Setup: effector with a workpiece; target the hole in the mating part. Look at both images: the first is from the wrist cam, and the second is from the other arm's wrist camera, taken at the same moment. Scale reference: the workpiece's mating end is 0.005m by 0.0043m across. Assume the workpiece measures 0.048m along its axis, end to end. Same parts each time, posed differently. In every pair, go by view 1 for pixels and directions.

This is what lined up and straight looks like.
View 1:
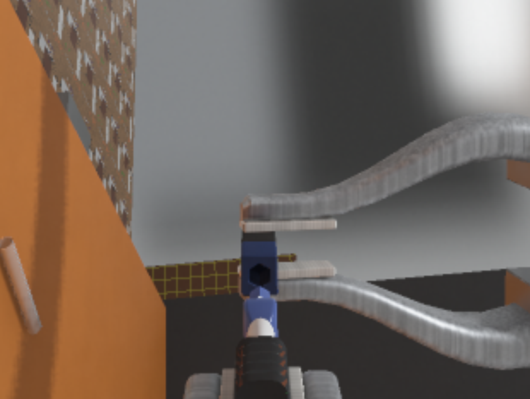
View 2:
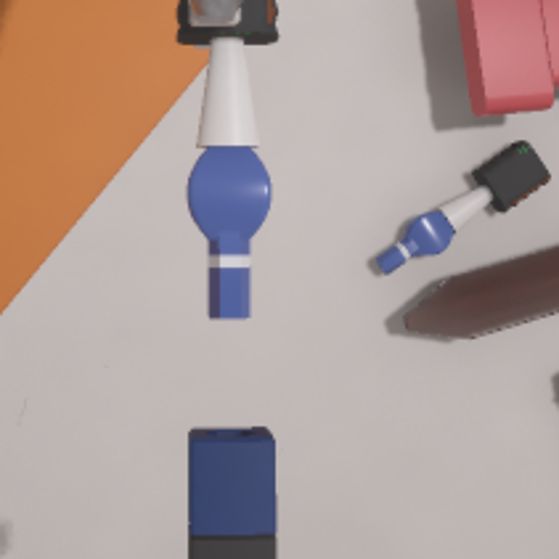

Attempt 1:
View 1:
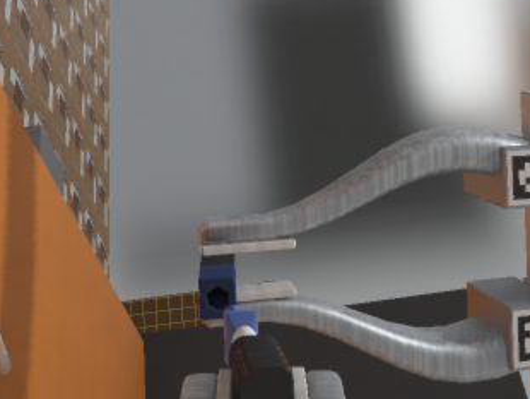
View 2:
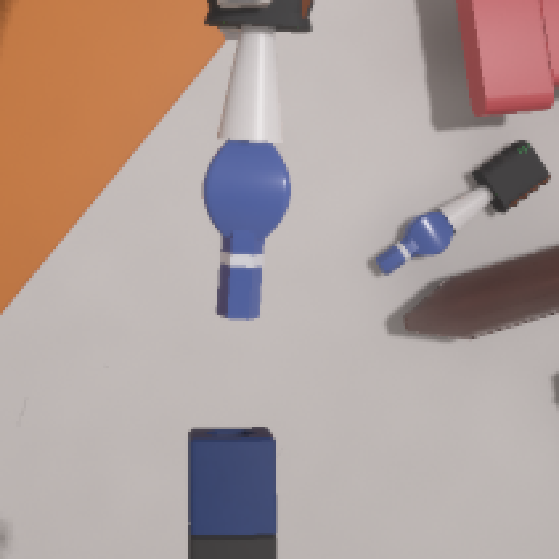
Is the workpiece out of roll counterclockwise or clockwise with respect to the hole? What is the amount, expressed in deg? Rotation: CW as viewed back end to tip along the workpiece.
clockwise, 2°
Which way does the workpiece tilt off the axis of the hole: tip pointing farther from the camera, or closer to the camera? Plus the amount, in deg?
farther, 5°
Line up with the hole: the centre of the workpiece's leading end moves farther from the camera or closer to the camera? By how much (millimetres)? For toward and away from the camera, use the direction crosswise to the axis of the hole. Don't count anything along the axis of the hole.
farther, 1.0 mm
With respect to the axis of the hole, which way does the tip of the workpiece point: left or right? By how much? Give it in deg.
left, 6°

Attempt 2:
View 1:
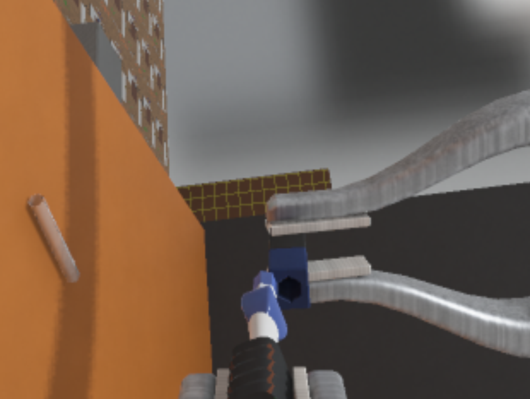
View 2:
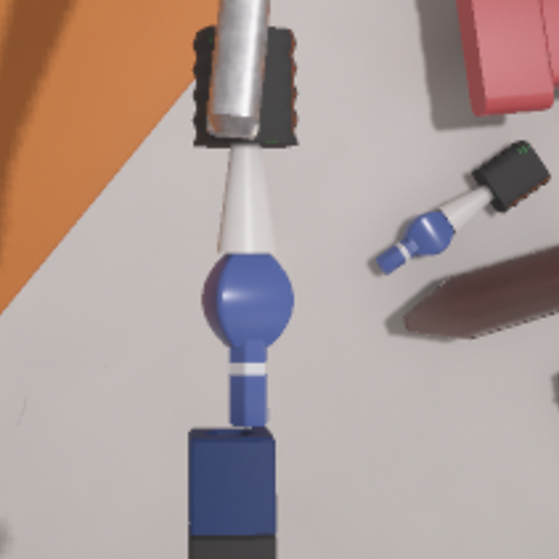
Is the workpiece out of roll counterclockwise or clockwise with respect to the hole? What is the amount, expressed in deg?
counterclockwise, 17°
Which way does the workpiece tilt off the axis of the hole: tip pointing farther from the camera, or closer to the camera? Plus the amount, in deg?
0°
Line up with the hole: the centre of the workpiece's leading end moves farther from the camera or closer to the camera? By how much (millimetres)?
farther, 2.1 mm
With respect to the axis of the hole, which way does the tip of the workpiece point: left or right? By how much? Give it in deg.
0°

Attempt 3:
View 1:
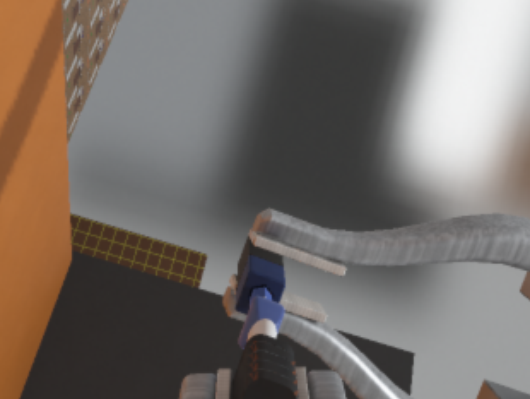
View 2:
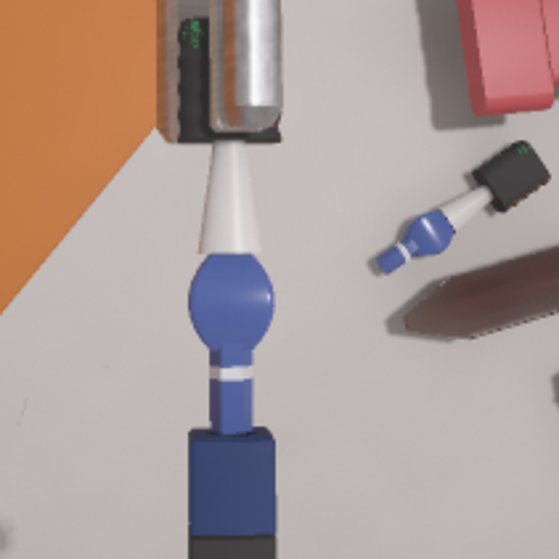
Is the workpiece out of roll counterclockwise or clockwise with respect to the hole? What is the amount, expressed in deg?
0°
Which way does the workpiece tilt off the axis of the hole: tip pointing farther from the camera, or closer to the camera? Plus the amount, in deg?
0°
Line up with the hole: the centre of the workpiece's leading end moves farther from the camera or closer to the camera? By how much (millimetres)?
farther, 0.1 mm
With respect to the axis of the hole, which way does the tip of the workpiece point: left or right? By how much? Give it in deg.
0°

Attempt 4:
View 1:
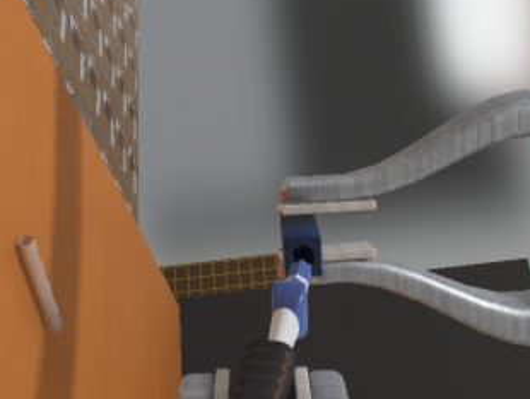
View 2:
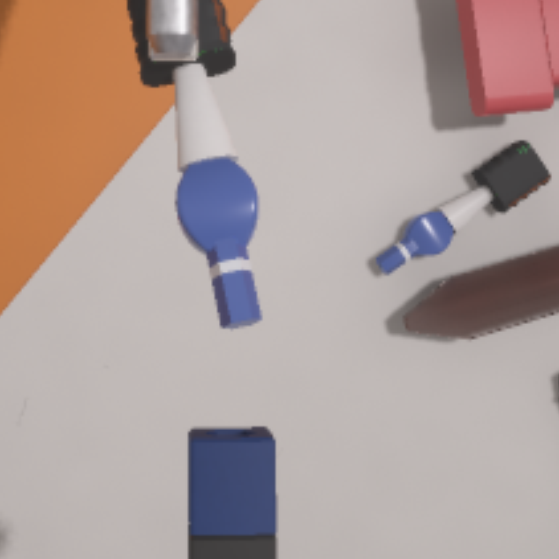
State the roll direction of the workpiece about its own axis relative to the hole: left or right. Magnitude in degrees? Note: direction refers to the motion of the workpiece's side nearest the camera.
right, 1°
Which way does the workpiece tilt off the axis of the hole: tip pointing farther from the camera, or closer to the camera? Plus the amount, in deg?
closer, 9°
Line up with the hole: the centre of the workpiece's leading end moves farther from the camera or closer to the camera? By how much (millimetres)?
farther, 1.6 mm
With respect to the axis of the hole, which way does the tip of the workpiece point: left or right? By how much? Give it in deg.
right, 15°
